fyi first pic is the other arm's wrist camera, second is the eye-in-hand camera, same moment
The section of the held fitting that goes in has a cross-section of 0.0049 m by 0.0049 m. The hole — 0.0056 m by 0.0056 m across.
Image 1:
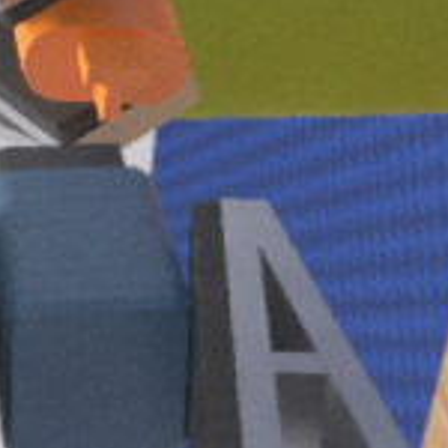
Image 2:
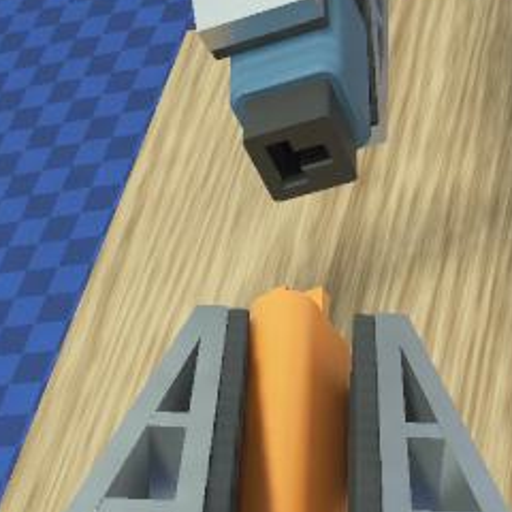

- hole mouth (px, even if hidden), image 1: (56, 201)
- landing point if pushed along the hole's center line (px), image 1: (138, 173)
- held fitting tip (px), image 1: (114, 94)
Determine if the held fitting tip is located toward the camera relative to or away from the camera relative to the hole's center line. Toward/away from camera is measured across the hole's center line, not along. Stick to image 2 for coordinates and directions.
away
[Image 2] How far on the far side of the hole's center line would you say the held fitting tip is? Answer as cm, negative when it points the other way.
0.63
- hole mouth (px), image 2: (300, 160)
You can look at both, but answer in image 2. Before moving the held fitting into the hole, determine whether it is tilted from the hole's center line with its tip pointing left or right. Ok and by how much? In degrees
right, 2°
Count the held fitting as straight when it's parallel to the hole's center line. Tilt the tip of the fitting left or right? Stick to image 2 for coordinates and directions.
Left
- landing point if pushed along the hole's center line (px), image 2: (302, 205)
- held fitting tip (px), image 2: (303, 297)
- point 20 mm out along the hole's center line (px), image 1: (28, 80)
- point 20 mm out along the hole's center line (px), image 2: (301, 309)
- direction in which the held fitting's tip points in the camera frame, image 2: [0.02, -0.79, 0.62]
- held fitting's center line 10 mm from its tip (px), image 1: (97, 35)
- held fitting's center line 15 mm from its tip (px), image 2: (298, 419)
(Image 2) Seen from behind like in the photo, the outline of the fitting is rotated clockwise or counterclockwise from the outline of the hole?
counterclockwise
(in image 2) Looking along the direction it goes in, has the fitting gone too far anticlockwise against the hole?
Yes
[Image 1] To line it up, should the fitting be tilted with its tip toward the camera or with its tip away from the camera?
Tilt it 2° with its tip toward the camera.
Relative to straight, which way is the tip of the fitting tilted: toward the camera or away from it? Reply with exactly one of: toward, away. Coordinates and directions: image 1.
away
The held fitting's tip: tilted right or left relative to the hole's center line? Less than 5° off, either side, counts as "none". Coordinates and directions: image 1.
none
